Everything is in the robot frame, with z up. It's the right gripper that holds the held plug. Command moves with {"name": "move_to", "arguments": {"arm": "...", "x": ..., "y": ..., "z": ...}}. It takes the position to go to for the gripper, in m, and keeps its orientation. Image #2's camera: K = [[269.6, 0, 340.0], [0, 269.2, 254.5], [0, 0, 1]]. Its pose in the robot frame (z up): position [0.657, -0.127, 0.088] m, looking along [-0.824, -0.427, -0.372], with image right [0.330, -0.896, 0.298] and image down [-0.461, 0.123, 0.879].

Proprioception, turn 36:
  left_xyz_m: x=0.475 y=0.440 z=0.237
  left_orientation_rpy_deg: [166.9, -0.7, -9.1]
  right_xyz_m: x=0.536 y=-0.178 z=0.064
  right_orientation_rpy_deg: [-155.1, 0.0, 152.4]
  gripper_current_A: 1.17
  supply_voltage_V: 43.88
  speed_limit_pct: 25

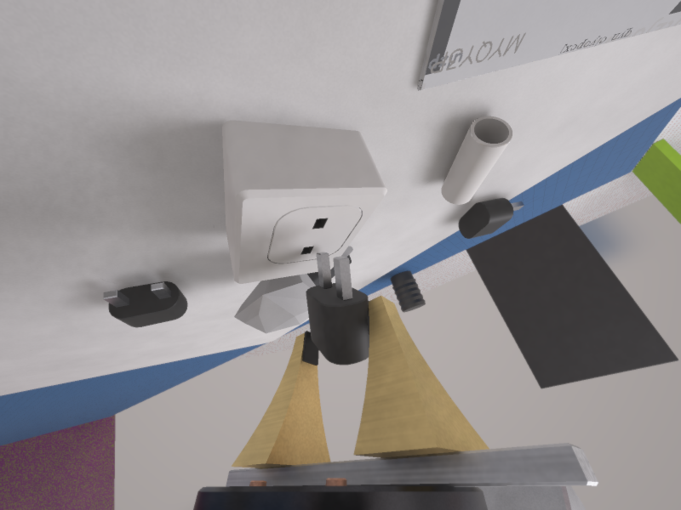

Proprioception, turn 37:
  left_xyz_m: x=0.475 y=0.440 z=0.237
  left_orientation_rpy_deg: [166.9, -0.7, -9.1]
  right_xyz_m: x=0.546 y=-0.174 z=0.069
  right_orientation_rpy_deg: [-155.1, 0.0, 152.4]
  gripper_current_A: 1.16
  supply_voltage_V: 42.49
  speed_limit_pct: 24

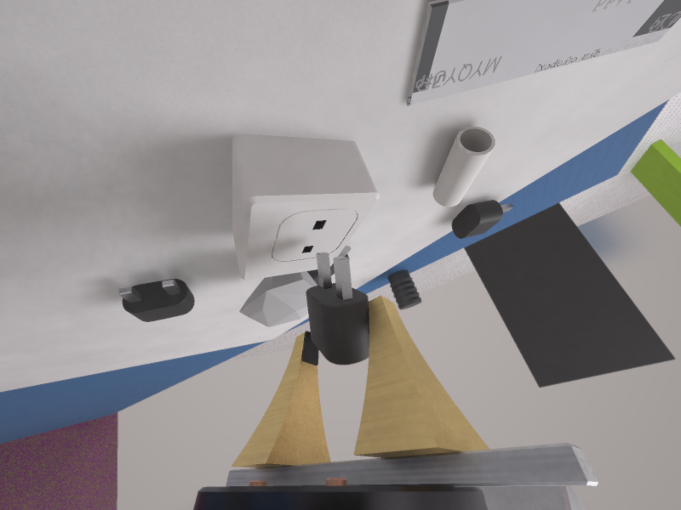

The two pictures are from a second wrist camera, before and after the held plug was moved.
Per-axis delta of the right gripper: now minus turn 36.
x=0.010 y=0.004 z=0.005
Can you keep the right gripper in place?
{"name": "move_to", "arguments": {"arm": "right", "x": 0.546, "y": -0.174, "z": 0.069}}
